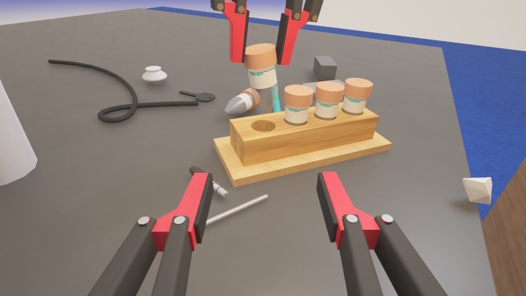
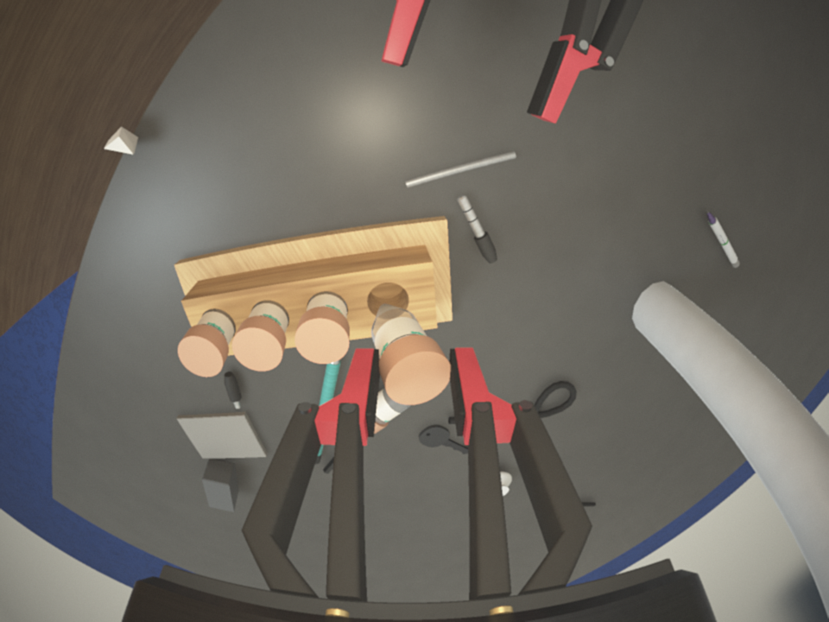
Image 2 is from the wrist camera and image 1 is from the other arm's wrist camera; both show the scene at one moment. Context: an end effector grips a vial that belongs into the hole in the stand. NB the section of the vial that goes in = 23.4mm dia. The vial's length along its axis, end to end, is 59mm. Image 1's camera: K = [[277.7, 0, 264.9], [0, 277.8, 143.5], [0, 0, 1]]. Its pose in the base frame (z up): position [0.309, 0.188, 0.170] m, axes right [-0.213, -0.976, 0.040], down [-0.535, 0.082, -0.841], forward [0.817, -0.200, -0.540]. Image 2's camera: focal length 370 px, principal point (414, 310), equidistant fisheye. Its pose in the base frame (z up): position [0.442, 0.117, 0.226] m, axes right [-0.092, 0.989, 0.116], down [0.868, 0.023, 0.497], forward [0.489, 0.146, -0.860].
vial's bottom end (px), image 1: (268, 112)
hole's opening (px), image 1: (263, 125)
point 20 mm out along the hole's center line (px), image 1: (264, 107)
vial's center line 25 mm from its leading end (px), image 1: (264, 87)
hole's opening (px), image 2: (388, 301)
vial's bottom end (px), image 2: (384, 308)
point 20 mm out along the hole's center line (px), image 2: (390, 319)
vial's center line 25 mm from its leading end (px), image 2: (396, 333)
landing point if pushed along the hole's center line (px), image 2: (383, 293)
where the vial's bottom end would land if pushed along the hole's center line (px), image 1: (267, 127)
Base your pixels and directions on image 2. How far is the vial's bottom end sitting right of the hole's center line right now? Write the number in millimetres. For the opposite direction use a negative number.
-2
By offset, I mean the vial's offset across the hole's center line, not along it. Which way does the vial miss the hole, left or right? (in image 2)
left
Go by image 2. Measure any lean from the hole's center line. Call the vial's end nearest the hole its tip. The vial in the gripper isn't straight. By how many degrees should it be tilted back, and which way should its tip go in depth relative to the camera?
2°, tip away from the camera
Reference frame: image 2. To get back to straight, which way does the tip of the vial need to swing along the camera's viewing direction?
Away from the camera
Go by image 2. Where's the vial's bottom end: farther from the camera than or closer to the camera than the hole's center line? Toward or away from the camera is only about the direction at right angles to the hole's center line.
closer
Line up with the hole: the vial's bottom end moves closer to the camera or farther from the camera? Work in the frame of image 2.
farther
